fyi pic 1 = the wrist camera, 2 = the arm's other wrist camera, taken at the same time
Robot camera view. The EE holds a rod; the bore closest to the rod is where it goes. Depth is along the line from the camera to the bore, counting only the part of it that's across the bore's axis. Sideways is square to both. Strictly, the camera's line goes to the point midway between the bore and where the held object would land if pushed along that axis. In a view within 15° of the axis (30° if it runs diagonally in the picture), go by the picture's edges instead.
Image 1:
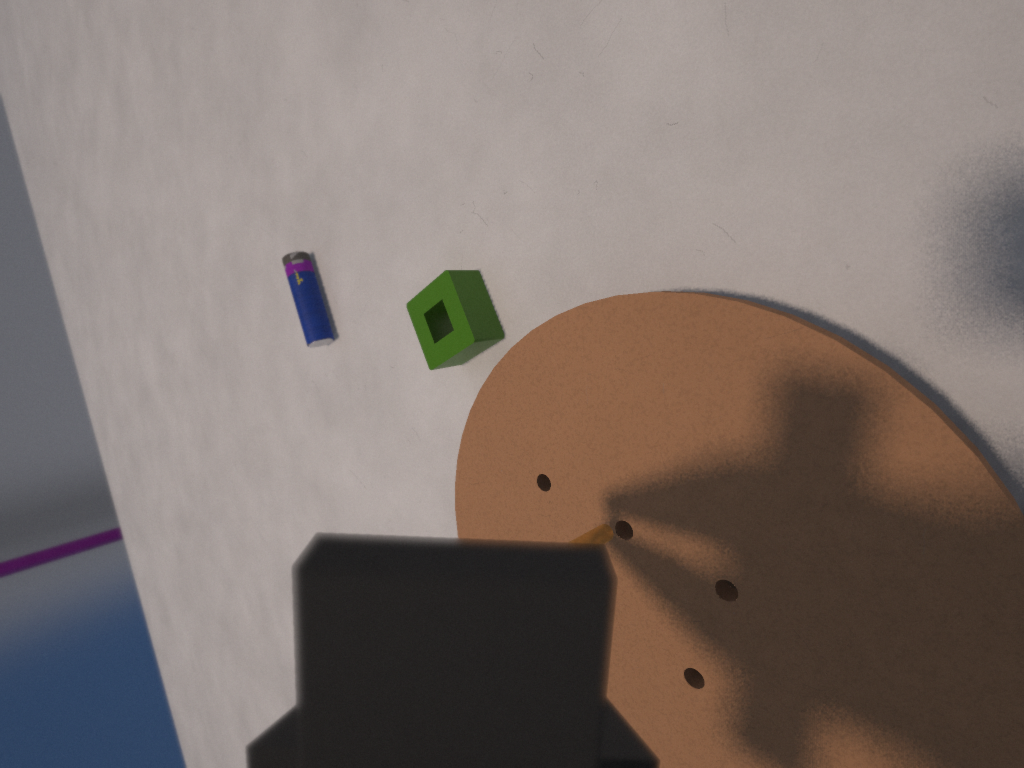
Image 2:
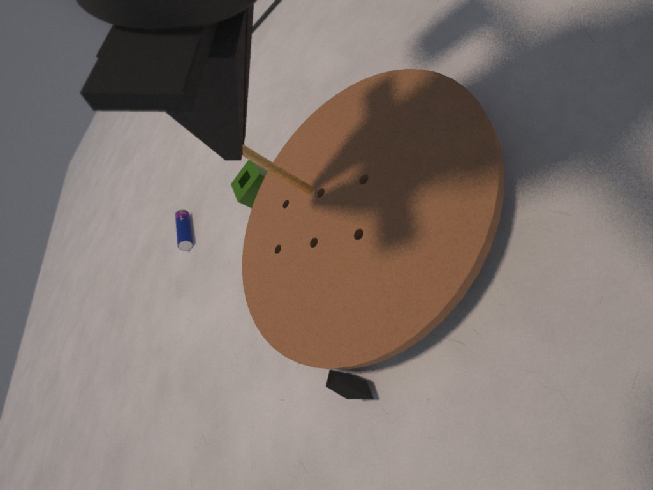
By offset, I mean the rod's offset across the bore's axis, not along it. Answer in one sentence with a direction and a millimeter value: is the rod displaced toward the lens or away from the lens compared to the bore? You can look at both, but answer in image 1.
It is displaced 1.6 mm away from the lens.

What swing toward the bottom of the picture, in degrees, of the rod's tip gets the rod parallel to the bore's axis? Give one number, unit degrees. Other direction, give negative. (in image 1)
-3.7

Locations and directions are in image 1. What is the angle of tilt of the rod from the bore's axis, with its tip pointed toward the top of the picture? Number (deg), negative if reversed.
-3.7

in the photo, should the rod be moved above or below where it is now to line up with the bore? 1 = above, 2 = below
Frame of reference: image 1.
2

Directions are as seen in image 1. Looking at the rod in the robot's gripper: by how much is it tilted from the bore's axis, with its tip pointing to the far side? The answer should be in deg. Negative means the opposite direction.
-0.3
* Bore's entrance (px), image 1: (624,530)
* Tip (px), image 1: (606,532)
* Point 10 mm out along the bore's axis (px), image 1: (606,543)
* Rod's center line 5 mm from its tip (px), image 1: (596,537)
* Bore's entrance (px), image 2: (320,192)
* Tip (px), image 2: (310,190)
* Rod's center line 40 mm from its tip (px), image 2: (252,155)
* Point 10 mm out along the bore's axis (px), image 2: (308,185)
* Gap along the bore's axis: 5.4 mm
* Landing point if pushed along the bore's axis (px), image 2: (316,194)
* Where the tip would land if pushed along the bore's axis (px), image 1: (615,525)

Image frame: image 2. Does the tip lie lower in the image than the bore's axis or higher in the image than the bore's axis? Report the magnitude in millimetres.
Lower, 1.8 mm

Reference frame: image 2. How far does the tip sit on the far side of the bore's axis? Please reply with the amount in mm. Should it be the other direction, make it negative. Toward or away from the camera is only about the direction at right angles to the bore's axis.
2.3

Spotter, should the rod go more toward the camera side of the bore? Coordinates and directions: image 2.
Yes
